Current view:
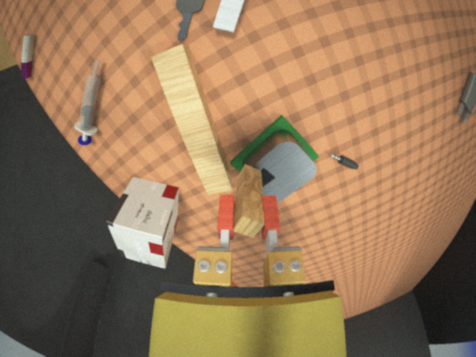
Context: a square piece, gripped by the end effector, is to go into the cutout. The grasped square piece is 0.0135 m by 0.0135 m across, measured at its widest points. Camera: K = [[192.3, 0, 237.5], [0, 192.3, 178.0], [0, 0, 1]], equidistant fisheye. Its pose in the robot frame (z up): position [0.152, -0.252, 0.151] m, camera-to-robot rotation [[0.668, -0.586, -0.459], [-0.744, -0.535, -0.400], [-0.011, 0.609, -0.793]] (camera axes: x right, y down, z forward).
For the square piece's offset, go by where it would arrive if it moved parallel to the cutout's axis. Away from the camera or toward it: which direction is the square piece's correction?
Away from the camera.
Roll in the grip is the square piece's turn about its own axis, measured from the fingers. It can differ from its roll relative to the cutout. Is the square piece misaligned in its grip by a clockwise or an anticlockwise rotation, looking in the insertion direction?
Clockwise
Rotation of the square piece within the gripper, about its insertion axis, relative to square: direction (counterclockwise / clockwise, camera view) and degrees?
clockwise, 24°
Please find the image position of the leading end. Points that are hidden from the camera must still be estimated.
(249, 174)
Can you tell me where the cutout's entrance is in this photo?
(263, 178)
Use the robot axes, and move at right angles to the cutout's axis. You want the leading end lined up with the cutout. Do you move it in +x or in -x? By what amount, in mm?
4 mm +x
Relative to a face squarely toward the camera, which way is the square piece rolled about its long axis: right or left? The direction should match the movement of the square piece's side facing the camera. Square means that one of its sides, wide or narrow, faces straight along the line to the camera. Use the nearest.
Right
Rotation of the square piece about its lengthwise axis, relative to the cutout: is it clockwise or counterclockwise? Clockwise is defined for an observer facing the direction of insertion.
Counterclockwise
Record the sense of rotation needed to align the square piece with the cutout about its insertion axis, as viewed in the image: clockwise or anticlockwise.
clockwise
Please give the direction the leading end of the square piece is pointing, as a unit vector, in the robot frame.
[0.00, -0.07, -1.00]
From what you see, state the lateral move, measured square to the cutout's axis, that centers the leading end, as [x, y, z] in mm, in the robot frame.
[3.7, -12.4, 0.0]
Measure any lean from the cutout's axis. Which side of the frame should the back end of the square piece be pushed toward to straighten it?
Right
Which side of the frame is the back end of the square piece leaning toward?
Left
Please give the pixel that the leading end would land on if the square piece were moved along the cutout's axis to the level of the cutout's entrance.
(249, 172)
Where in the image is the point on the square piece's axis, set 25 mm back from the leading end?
(248, 195)
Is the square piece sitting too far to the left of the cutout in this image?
Yes
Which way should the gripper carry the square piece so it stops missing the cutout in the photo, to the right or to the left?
It should carry it to the right.
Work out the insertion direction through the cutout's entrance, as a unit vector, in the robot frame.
[0.00, 0.00, -1.00]
